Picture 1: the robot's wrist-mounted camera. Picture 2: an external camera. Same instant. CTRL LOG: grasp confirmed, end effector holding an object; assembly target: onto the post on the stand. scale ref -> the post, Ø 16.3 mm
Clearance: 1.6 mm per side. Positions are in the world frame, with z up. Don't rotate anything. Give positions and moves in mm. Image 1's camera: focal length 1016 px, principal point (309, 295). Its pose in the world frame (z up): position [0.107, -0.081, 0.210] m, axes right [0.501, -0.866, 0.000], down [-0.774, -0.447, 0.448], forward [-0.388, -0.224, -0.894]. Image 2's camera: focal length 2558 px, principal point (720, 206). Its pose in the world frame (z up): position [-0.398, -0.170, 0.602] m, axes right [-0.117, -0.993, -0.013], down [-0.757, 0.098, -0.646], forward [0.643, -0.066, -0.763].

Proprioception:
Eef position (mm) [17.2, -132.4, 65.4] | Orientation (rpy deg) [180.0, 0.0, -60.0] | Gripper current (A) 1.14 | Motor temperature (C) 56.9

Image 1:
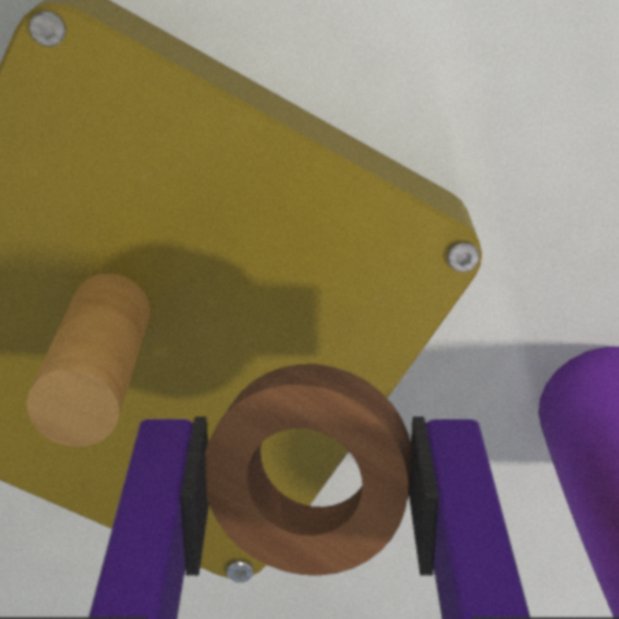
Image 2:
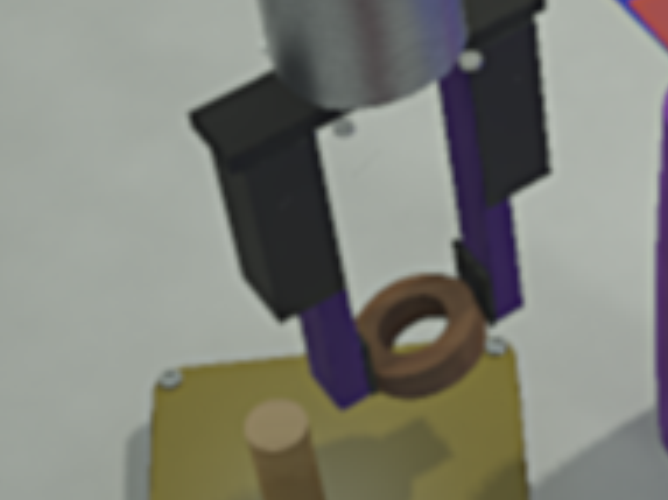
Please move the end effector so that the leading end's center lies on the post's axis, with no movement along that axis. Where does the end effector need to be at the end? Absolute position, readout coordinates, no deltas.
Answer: [1.3, -92.1, 65.4]
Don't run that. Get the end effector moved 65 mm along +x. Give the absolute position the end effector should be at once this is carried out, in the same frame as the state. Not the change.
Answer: [82.2, -132.4, 65.4]
